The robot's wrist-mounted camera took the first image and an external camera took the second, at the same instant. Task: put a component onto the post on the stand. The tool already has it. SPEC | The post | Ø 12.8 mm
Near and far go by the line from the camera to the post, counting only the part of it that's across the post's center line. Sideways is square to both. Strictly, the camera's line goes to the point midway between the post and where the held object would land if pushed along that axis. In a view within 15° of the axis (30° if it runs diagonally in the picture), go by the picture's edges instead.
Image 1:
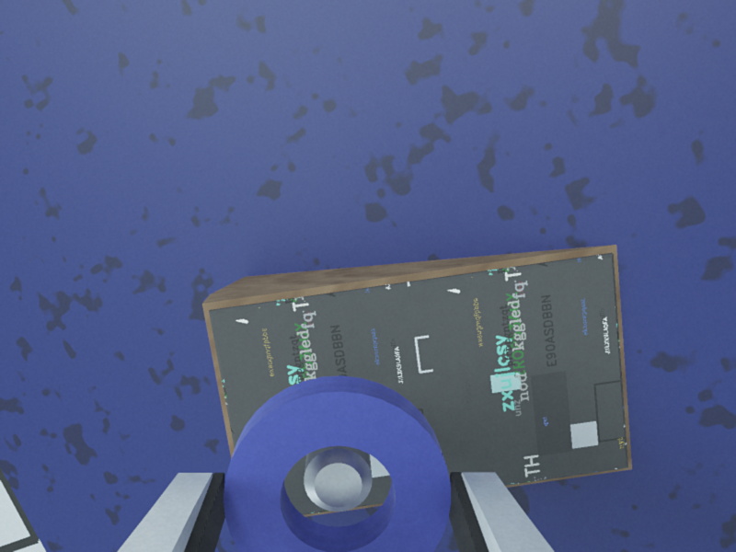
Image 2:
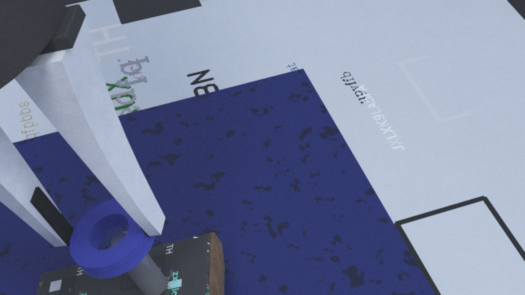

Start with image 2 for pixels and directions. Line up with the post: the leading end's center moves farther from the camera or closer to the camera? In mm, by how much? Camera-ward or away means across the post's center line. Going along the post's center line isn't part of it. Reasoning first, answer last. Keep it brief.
Image 2: leading end at (117, 242), post at (119, 240)
Image 1: leading end at (338, 477), post at (338, 485)
Let g be the gap along the axis, d the offset away from image 2's camera, and s the offset to the right in image 2
s ≈ -1.5 mm
In image 2 it looks -0.2 mm out along the axis: 0.74 g + 0.68 d = -0.2
In image 1 it looks 0.0 mm across the axis (right is positive): 0.67 d - 0.74 s = 0.0
Solving: g = 1.3 mm, d = -1.7 mm
So: farther, 1.7 mm

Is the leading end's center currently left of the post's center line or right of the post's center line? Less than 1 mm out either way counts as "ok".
left

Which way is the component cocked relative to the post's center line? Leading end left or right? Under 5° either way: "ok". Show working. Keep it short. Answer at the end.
Leading end at (117, 242)
10 mm back along its center line: (107, 229)
If it were straight, that would be at (107, 229)
The difference has a component of 0.0 px left
At about 2.29 px/mm, that's 0.0 / 2.29 = 0.0 mm
Its tail end leans asin(0.0 / 10) = 0° that way
So: ok

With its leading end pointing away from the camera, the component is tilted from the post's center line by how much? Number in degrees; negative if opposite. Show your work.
If it were straight, the component would be seen about 47° from end-on
It's seen about 47° from end-on
Its tail end leans 47 - 47 = 0°
So: 0
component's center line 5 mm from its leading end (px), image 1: (338, 490)
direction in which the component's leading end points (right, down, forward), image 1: [-0.04, -0.19, 0.98]
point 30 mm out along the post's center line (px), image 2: (88, 199)
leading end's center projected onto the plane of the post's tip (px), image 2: (118, 244)
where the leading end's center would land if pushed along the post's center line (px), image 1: (338, 473)

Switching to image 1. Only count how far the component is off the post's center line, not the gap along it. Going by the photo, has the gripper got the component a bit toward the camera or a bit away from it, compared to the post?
A bit toward the camera, 2.3 mm.

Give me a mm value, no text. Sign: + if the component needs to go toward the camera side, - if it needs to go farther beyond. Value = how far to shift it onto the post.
-2.3
